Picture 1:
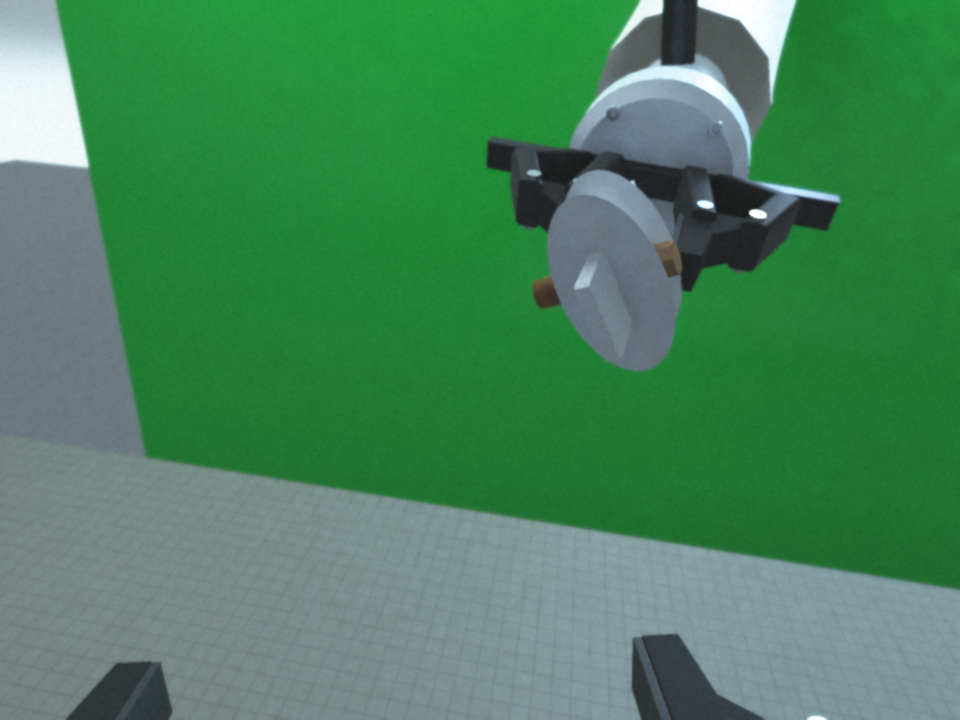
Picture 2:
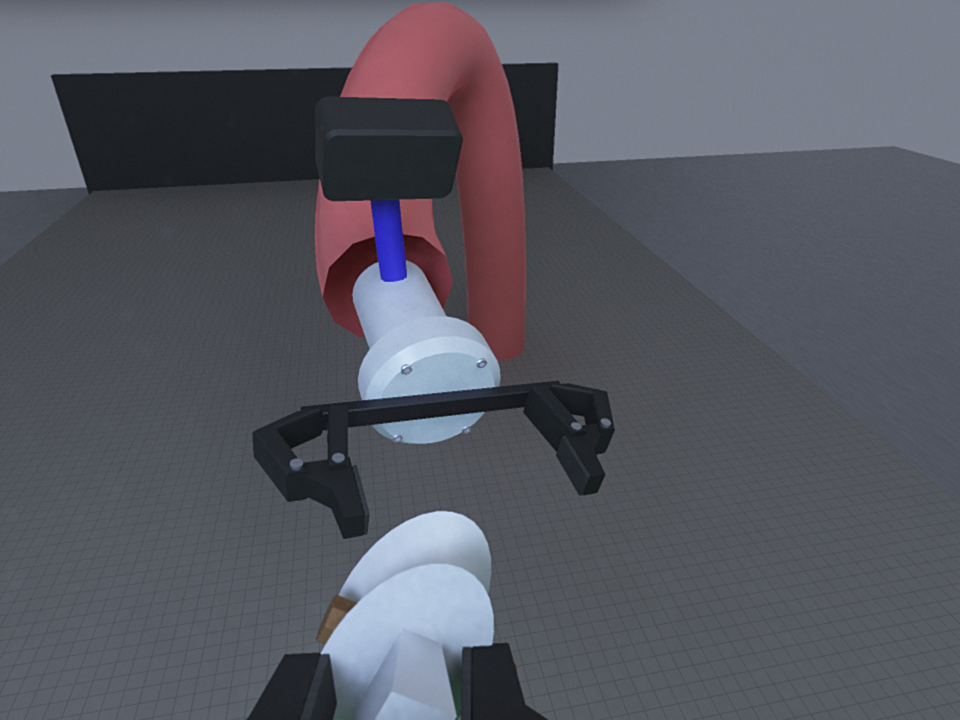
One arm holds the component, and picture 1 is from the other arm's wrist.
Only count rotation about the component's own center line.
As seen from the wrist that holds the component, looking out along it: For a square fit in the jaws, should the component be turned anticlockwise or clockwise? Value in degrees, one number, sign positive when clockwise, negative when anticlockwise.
-30
